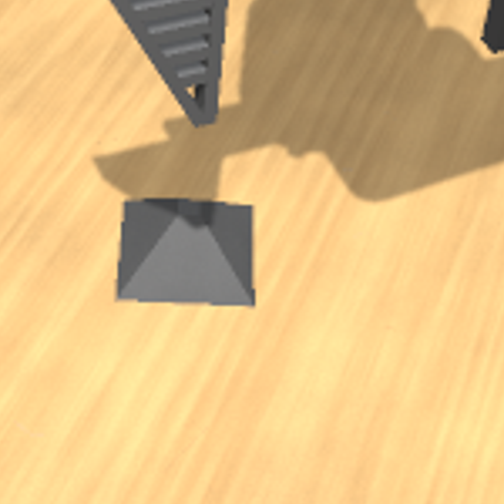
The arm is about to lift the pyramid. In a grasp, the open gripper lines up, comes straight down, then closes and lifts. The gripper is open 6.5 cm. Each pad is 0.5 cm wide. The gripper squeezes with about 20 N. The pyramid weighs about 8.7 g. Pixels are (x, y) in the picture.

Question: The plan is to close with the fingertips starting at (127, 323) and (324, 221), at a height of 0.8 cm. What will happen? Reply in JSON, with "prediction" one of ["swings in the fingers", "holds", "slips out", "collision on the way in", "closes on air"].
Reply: {"prediction": "slips out"}
